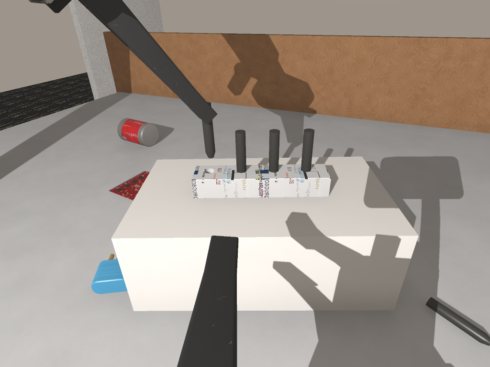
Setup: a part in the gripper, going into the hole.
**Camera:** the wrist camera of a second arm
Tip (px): (210, 157)
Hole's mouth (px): (209, 170)
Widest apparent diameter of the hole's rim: 10 px
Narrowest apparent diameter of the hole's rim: 5 px
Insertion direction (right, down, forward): [0.02, 0.86, 0.51]
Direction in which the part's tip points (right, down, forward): [0.04, 0.88, 0.48]
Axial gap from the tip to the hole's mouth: 14 mm
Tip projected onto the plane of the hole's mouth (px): (212, 170)

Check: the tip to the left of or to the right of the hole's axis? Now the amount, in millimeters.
Right, 2 mm

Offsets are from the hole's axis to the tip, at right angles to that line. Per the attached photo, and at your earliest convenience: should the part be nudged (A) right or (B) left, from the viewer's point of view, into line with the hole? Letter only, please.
B

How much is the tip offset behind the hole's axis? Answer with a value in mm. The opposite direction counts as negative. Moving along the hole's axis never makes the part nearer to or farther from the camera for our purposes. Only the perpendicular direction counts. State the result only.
1
